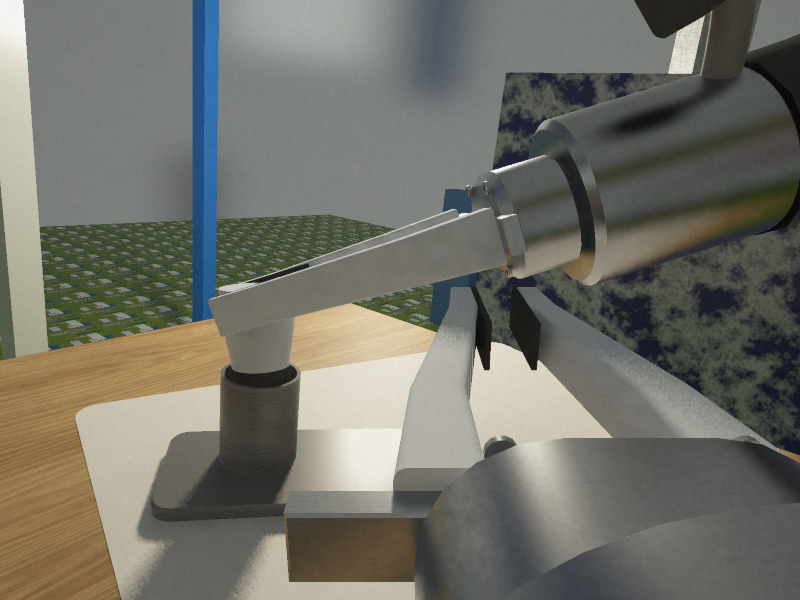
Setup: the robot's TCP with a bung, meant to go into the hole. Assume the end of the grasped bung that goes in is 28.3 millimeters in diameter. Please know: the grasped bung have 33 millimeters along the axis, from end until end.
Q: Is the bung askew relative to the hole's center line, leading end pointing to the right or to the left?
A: Right

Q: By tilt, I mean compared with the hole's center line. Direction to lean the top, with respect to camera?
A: Toward the camera.

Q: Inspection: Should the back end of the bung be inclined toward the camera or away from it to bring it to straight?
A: The back end should be inclined 8° toward the camera.
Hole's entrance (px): (261, 372)
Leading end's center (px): (261, 365)
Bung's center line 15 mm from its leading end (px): (259, 329)
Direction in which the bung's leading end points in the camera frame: [0.01, 0.99, 0.15]
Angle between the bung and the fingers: 74°
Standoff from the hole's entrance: 3.0 mm
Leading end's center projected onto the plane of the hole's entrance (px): (260, 372)
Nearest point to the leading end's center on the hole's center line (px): (261, 365)
